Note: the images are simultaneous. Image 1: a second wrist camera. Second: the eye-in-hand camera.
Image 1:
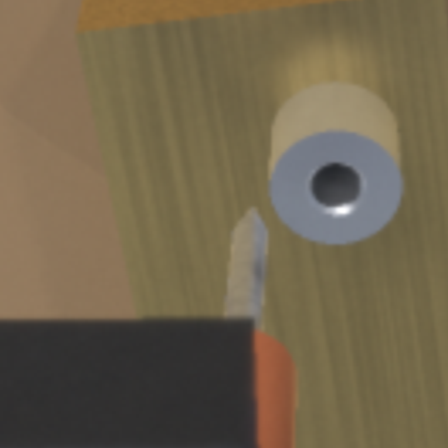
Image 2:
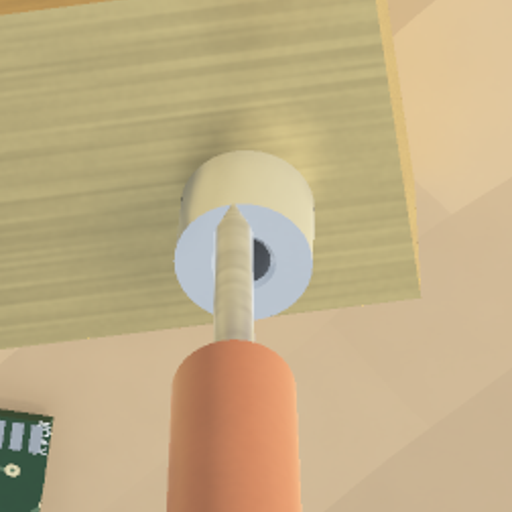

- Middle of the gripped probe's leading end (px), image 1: (252, 209)
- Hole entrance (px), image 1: (336, 188)
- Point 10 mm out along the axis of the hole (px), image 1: (337, 248)
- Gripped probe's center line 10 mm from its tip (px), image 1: (247, 267)
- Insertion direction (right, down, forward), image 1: [-0.02, -0.49, 0.87]
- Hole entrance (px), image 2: (243, 263)
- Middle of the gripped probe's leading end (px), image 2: (233, 206)
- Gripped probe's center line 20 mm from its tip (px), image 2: (233, 340)
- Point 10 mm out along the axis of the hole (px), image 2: (238, 329)
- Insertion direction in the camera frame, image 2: [-0.01, -0.51, 0.86]
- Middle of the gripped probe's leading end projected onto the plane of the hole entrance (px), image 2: (235, 188)
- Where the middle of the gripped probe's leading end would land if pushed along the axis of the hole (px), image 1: (253, 193)

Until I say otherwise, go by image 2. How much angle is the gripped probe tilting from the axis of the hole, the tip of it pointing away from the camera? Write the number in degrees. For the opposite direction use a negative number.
1

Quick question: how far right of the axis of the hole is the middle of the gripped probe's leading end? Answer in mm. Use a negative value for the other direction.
-1.2

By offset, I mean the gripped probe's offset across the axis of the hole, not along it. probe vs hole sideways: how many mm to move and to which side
1.2 mm, right

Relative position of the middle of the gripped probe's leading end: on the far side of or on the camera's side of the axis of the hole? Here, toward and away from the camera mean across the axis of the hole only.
Camera's side

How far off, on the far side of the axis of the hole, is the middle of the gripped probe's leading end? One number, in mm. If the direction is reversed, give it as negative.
-7.3
